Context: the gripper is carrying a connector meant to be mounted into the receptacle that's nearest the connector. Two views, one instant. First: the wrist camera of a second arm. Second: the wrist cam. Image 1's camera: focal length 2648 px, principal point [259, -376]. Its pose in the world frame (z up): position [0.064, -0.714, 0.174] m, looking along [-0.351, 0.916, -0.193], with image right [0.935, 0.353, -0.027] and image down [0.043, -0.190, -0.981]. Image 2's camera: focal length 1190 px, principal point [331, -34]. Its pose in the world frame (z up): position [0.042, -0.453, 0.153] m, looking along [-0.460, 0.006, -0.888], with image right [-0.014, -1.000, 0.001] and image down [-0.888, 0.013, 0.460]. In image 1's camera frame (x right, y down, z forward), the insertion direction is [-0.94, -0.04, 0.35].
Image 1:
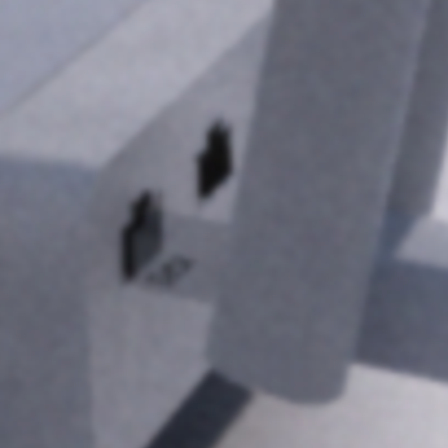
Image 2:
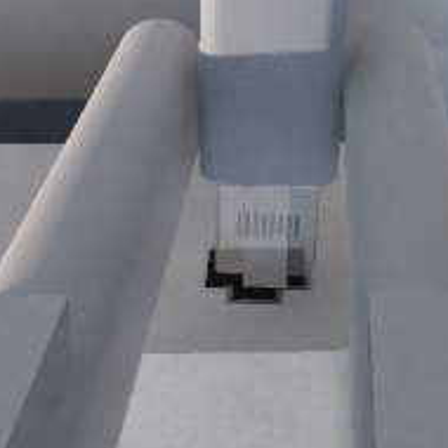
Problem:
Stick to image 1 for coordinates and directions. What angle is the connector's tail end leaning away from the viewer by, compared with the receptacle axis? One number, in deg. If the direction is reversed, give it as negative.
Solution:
-3
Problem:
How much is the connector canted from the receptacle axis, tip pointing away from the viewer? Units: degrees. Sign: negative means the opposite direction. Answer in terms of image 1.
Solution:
3
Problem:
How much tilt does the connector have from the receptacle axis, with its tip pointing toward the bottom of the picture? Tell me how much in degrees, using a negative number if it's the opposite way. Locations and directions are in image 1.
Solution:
-3
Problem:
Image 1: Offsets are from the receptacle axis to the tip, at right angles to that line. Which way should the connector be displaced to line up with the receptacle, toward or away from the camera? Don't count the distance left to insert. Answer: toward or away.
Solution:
away
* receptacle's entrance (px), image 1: [142, 240]
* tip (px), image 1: [154, 241]
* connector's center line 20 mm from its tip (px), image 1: [309, 273]
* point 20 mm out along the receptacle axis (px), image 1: [300, 261]
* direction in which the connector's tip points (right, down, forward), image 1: [-0.91, -0.09, 0.40]
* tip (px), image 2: [266, 257]
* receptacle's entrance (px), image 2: [256, 267]
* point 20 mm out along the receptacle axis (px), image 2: [248, 130]
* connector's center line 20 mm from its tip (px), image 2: [271, 115]
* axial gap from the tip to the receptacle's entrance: 2.1 mm
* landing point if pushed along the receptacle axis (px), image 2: [267, 270]
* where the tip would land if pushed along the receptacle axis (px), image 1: [138, 239]
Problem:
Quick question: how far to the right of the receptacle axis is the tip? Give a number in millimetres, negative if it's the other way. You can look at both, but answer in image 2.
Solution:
1.3
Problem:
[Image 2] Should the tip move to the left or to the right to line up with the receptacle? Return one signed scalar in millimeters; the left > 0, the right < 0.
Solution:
1.3
